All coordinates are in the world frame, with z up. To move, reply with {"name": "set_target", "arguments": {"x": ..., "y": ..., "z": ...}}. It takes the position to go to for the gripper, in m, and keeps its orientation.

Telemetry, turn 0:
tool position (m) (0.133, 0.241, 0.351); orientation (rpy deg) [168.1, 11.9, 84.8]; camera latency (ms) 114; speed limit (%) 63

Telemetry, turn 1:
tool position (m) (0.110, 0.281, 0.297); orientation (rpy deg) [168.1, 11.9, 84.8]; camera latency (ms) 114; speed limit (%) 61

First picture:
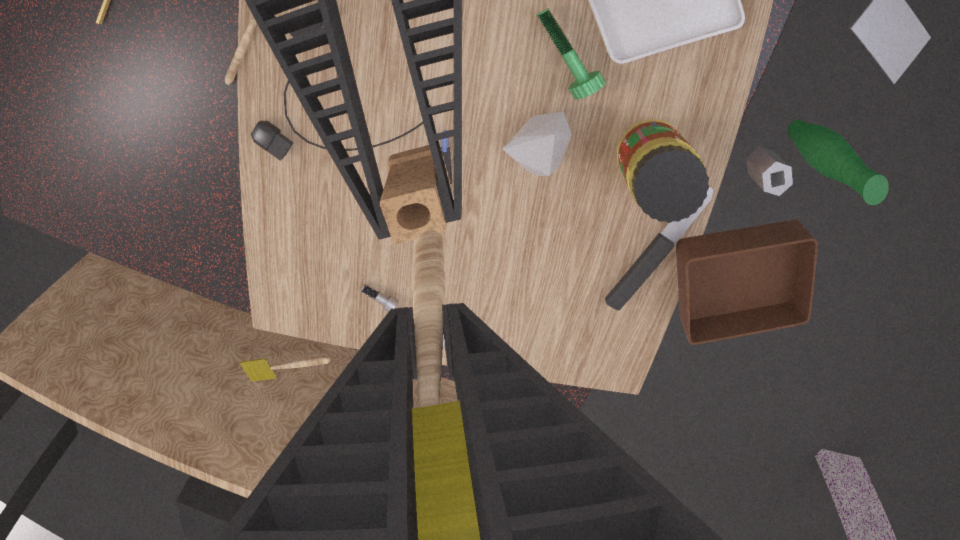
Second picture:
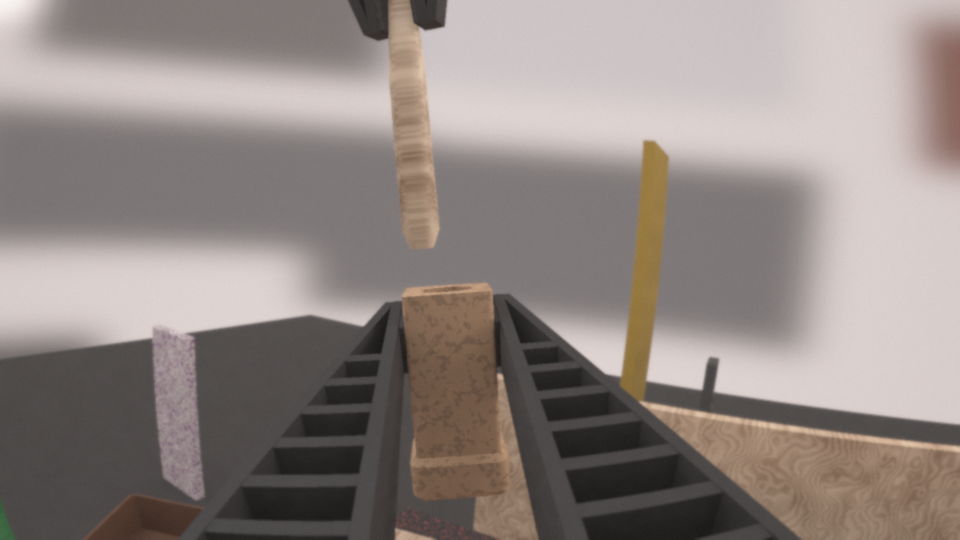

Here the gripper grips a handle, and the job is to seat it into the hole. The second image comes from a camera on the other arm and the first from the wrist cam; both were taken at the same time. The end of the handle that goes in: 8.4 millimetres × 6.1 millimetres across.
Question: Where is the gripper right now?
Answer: (0.110, 0.281, 0.297)
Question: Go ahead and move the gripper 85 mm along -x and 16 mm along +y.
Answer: {"name": "set_target", "arguments": {"x": 0.025, "y": 0.297, "z": 0.297}}
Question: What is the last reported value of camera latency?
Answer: 114 ms
